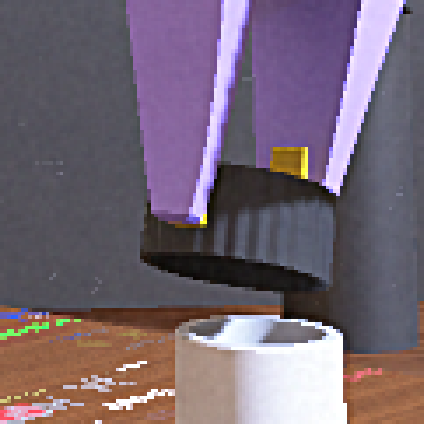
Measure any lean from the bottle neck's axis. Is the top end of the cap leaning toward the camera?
No

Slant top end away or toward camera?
toward

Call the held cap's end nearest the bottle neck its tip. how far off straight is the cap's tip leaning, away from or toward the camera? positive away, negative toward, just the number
-18°

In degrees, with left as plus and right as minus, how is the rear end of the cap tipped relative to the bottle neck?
-7°

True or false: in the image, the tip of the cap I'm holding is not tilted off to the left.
False

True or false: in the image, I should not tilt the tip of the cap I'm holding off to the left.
True

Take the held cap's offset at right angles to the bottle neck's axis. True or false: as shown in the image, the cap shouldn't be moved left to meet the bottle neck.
True
